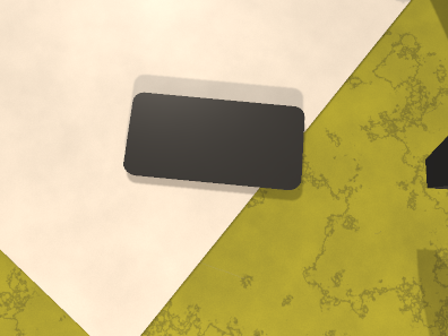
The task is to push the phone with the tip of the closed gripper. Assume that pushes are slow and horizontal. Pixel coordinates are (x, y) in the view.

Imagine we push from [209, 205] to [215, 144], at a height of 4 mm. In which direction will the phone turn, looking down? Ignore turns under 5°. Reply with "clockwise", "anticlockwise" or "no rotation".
no rotation
